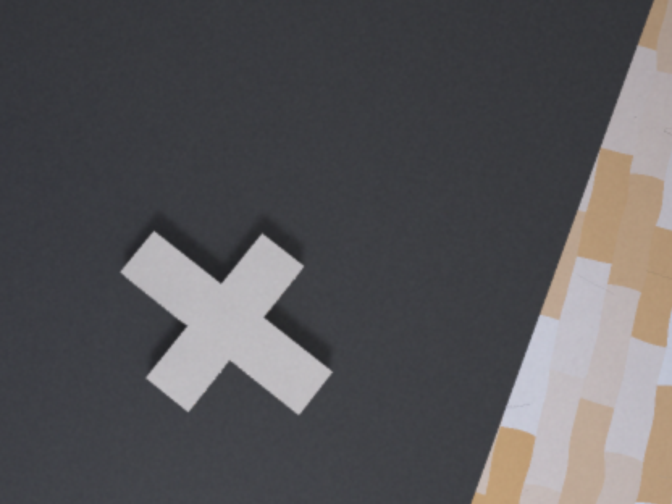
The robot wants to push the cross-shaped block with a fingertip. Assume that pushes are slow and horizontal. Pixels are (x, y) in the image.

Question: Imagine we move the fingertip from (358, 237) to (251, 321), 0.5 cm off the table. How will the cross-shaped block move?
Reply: It slides along with almost no turn.
